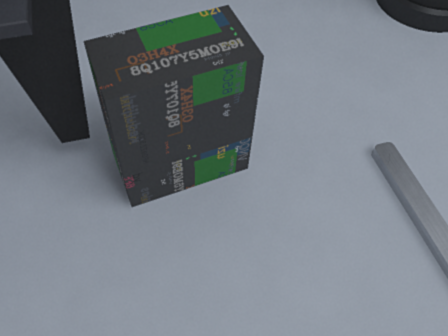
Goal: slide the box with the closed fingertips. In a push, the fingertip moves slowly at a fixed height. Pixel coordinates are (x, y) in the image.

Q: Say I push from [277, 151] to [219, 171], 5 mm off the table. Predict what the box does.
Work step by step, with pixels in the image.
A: In the image, it goes mostly left.
The center of mass is at [176, 113]. Projected to the push's height, it's at [179, 157].
The push's line passes below the center of mass.
Pushing left, below the center of mass, turns it clockwise.
Answer: It slides, and turns clockwise by about 10° (seen from above).
